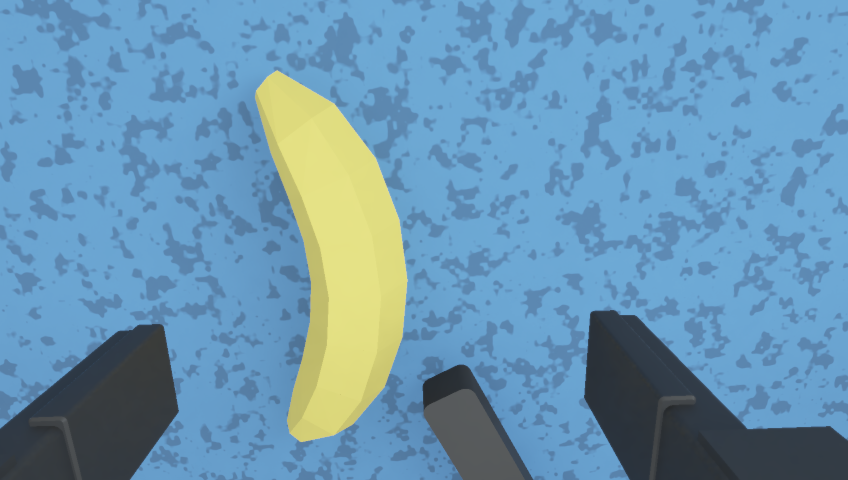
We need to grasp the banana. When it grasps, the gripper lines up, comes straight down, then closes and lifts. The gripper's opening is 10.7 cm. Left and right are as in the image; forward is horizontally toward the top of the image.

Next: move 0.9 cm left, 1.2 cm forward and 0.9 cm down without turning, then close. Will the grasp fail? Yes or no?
Yes
